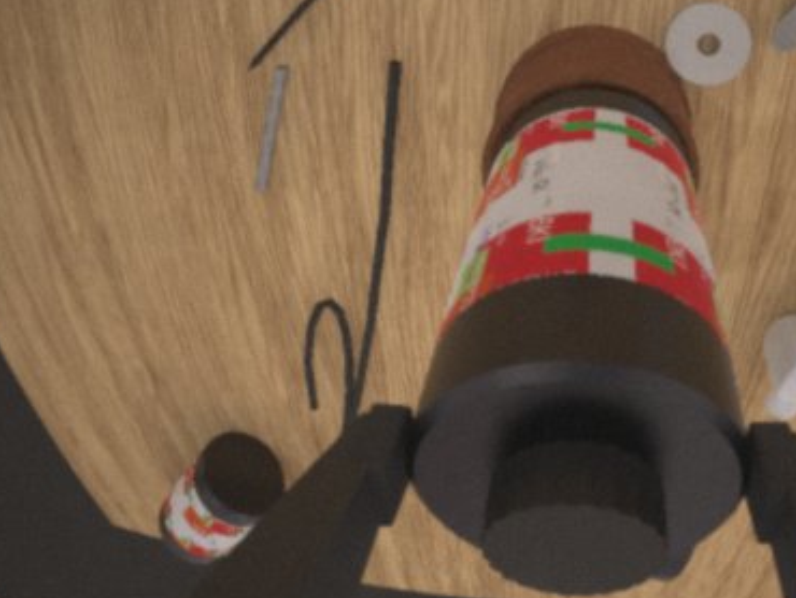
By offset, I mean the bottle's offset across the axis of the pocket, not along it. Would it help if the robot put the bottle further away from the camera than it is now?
Yes
